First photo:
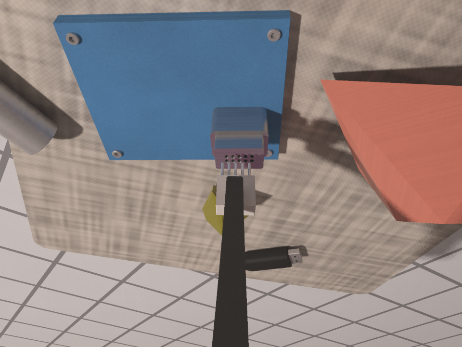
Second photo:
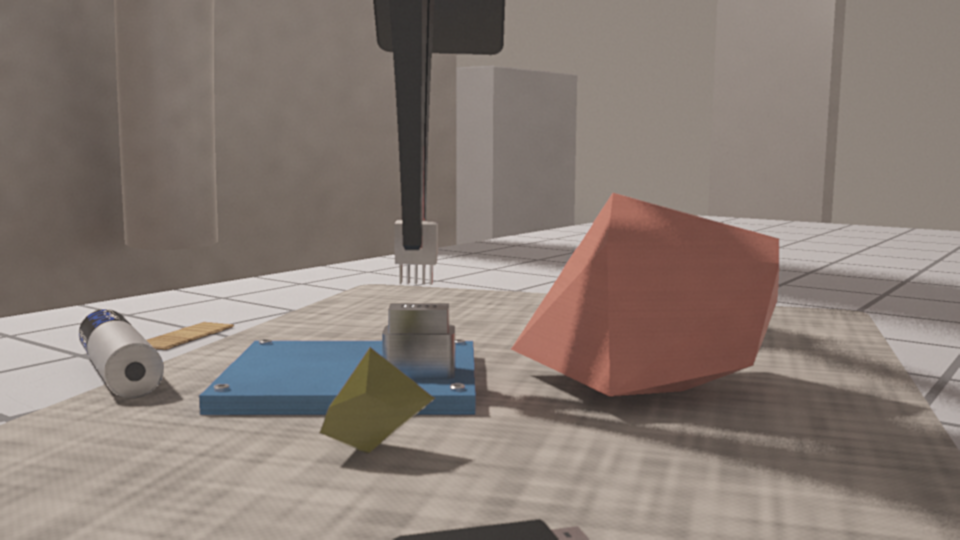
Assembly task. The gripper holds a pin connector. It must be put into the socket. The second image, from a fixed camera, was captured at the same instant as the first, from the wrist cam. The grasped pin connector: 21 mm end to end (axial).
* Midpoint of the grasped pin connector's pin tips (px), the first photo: (235, 165)
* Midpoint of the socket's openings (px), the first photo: (239, 158)
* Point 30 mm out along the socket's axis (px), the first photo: (238, 222)
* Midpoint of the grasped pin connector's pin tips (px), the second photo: (416, 283)
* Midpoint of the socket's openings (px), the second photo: (419, 306)
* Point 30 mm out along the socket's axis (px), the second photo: (418, 214)
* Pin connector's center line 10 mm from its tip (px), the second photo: (416, 253)
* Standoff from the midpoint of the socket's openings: 7 mm
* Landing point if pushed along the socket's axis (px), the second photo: (416, 304)
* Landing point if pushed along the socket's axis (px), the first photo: (236, 152)
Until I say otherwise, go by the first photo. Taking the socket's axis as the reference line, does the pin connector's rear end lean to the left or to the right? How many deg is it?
1° right
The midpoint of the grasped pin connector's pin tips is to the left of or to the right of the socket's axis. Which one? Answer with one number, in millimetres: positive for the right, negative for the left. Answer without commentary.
-1
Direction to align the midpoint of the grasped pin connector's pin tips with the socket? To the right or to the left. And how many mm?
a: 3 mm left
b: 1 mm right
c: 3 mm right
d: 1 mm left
b
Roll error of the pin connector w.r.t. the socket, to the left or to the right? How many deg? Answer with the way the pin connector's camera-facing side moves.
3° right
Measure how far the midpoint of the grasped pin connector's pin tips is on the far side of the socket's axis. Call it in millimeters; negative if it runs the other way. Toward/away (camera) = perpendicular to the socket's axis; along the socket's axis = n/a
-4
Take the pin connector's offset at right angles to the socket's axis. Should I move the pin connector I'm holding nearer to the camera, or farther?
I should move it farther.
